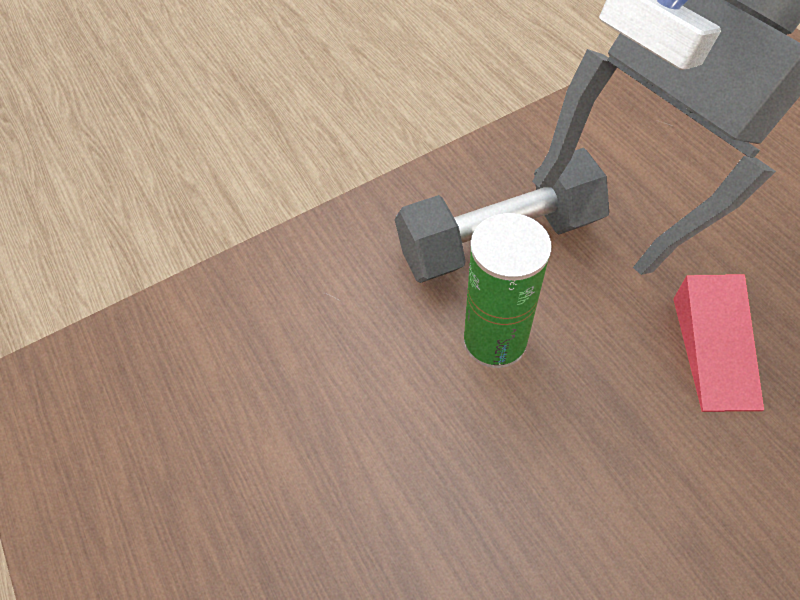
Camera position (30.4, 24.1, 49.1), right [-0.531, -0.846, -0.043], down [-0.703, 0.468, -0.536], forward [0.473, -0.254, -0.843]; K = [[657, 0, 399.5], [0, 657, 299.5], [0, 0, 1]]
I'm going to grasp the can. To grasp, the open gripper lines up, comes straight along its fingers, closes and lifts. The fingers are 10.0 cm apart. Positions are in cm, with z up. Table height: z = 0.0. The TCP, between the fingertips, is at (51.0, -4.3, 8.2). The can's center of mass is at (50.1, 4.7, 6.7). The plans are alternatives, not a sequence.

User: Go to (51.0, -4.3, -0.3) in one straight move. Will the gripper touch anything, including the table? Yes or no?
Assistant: Yes

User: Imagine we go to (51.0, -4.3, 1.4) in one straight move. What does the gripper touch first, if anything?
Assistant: The dumbbell

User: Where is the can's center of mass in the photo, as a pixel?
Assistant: (502, 297)

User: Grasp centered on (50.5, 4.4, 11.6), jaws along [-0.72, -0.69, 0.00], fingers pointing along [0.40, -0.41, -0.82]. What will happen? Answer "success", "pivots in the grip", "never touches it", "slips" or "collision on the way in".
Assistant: success

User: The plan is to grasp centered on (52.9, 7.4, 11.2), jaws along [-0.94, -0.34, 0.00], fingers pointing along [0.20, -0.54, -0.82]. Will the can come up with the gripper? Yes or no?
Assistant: No

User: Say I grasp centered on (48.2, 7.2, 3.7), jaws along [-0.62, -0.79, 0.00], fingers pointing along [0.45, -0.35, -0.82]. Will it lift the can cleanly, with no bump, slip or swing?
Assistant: No
